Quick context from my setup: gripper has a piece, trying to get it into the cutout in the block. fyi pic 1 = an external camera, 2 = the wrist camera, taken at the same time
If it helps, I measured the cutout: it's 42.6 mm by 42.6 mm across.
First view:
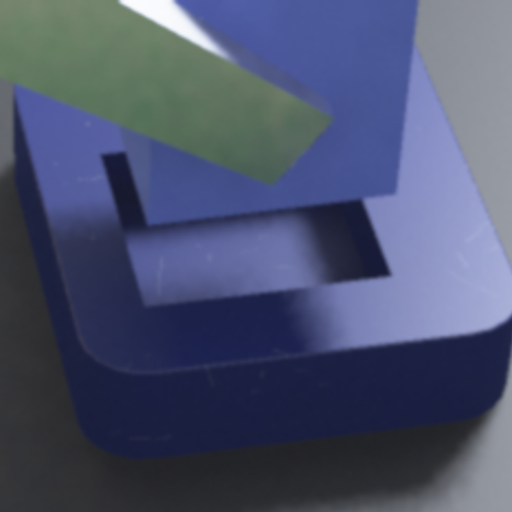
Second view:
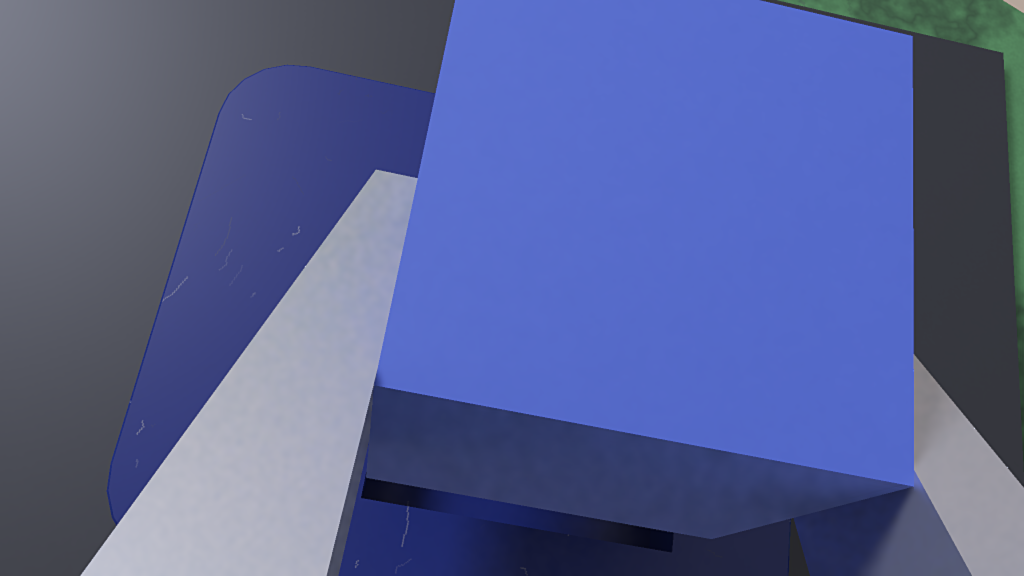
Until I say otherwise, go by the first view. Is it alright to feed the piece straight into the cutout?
Yes. It's lined up and straight, so slide it straight in.
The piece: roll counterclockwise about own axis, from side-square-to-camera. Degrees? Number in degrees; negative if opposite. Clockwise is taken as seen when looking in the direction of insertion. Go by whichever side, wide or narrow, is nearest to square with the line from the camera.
14
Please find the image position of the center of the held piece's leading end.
(245, 133)
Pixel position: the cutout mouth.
(242, 213)
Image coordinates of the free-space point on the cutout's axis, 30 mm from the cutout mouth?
(252, 69)
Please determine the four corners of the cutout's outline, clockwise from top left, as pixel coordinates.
(100, 154), (334, 126), (392, 276), (144, 306)
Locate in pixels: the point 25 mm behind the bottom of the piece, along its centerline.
(253, 8)
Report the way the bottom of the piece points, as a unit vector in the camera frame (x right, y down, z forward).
[0.06, 0.65, 0.76]
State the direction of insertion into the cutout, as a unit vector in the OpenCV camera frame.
[0.06, 0.65, 0.76]
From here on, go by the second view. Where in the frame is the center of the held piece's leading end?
(564, 341)
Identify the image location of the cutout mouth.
(540, 373)
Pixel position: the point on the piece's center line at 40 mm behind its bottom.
(661, 209)
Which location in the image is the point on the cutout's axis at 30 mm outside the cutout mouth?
(589, 305)
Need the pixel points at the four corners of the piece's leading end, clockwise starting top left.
(431, 162), (734, 225), (711, 539), (365, 477)
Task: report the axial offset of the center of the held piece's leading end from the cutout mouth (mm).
17.0 mm
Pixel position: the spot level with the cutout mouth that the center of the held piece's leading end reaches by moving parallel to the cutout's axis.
(540, 376)
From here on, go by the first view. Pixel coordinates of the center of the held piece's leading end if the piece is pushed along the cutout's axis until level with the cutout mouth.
(240, 214)
